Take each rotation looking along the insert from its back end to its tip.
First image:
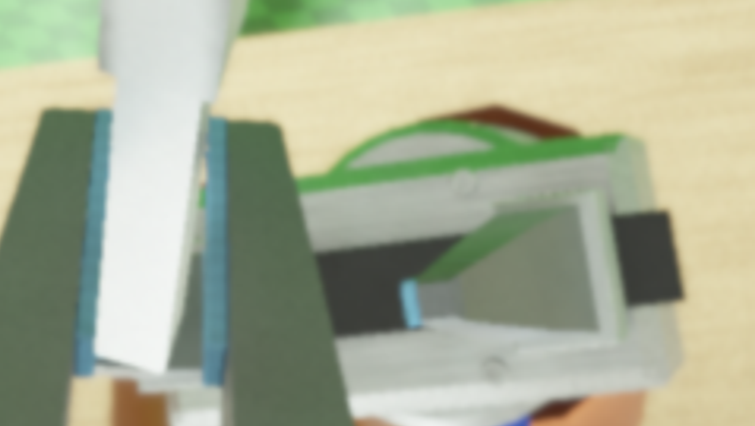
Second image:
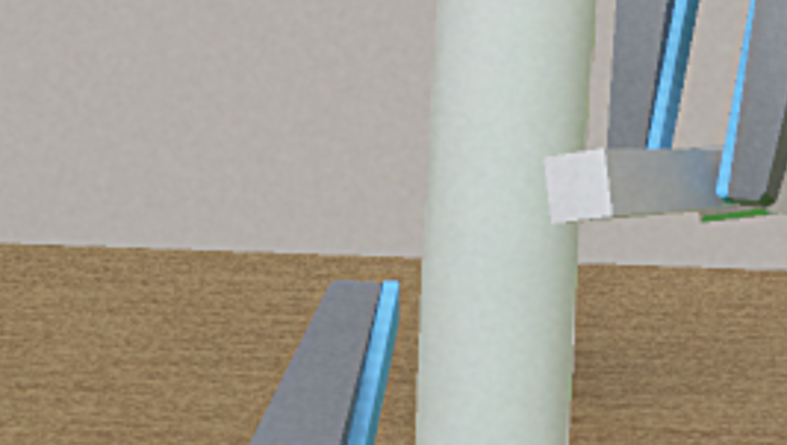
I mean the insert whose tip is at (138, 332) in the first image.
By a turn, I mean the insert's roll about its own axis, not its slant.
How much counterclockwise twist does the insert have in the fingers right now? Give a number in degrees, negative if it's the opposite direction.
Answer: -13
